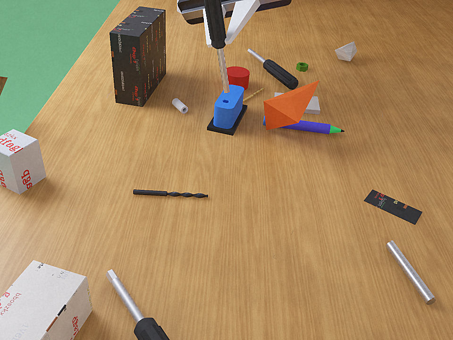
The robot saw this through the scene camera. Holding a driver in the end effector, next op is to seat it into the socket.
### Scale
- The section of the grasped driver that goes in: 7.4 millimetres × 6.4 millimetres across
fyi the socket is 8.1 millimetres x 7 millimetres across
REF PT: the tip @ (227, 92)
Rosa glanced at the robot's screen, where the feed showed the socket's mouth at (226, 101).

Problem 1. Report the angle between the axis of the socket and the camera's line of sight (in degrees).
62°
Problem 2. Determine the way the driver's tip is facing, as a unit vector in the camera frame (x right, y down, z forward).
[0.15, 0.82, 0.55]
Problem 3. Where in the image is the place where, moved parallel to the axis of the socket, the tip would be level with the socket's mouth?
(226, 103)
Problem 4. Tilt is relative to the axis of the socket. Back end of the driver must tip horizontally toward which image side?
Right
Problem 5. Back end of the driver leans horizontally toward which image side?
Left
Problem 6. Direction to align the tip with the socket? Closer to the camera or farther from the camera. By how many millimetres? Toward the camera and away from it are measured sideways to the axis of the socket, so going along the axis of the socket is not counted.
Hard to tell from this view: probably between 1 mm closer and 10 mm farther. I'd look again from closer, or from another side.
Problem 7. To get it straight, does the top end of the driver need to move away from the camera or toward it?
Toward
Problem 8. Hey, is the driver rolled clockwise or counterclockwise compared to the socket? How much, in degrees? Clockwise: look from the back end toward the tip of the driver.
Hard to tell from this view: somewhere between 38° clockwise and 36° counterclockwise. I'd look again from closer, or from another side.
